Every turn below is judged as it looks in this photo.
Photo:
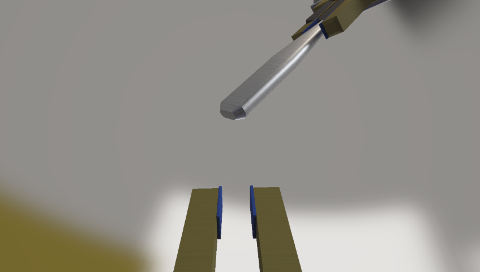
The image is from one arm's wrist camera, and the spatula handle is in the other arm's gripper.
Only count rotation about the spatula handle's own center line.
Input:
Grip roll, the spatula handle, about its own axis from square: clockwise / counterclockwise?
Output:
Clockwise

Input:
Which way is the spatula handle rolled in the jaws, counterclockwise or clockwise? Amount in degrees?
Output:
Clockwise, 24°
